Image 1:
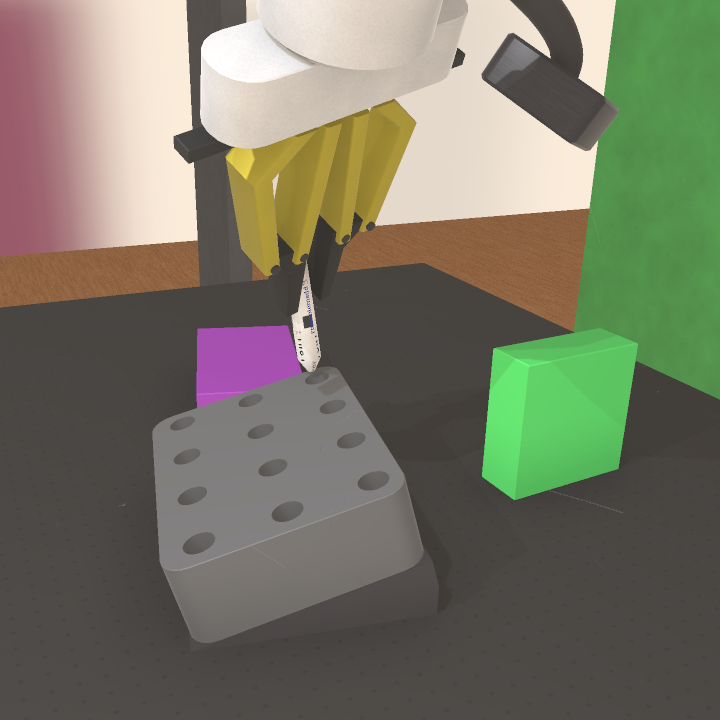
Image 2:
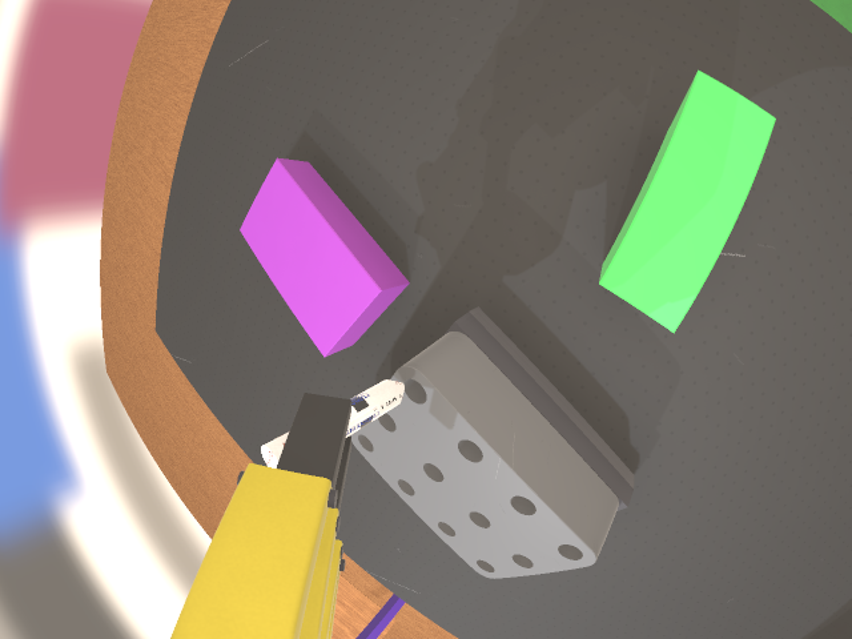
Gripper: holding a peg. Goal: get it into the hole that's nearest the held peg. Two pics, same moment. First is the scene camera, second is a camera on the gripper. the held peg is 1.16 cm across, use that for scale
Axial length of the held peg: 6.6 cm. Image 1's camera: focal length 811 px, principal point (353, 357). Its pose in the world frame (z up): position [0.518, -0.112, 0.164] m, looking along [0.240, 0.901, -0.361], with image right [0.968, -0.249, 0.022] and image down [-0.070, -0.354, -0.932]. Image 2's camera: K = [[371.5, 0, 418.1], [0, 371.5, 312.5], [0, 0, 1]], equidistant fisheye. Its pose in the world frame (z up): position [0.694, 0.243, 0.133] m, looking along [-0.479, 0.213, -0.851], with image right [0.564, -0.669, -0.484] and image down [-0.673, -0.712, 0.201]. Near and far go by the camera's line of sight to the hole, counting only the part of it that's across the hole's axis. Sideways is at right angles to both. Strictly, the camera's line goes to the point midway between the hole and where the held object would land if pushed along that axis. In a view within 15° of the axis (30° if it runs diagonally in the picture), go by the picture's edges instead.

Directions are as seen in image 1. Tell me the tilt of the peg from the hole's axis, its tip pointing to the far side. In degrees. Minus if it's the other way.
-4
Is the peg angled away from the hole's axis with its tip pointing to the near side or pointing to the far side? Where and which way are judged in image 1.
near side
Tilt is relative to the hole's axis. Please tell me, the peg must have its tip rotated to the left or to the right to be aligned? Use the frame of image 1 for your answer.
To the right.
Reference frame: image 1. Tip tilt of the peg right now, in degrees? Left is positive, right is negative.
+7°
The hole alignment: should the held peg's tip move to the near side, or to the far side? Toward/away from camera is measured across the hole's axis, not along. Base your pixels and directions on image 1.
near side
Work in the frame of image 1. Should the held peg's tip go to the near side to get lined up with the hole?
yes
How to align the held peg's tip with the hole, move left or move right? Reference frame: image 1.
right
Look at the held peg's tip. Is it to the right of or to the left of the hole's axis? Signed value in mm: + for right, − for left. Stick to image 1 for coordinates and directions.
-1.6
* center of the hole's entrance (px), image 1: (317, 378)
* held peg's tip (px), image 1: (311, 370)
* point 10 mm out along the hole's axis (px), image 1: (311, 360)
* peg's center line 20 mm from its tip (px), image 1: (305, 332)
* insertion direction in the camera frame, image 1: [0.23, 0.88, 0.41]
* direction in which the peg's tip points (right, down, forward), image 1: [0.13, 0.94, 0.33]
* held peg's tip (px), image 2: (401, 386)
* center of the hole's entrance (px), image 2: (414, 391)
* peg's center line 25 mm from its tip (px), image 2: (359, 411)
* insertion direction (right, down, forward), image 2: [0.62, -0.37, 0.69]
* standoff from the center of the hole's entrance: 2.5 mm
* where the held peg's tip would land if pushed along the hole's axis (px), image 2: (405, 383)
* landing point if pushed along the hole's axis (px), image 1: (312, 374)
